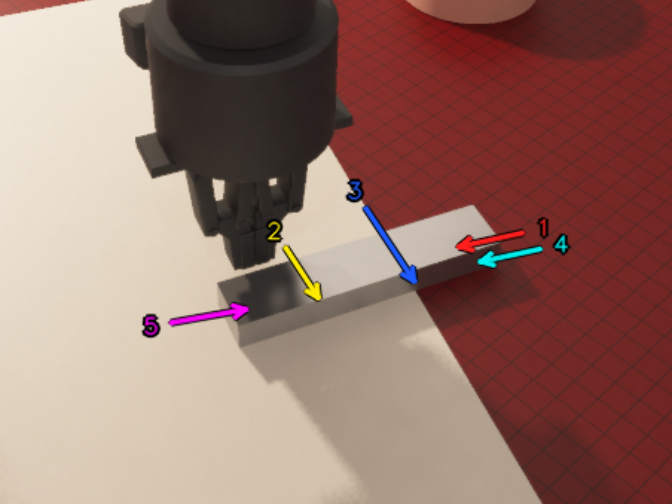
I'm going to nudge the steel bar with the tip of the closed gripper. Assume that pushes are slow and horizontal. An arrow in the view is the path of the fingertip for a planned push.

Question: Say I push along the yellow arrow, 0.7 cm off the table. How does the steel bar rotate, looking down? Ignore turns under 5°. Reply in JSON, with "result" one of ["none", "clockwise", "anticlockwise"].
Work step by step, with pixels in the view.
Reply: The push goes from [285, 247] to [318, 297].
In the view, it goes mostly down.
The center of mass is at [361, 272].
The push's line passes left of the center of mass.
Pushing down, left of the center of mass, turns it counterclockwise.
Answer: {"result": "anticlockwise"}
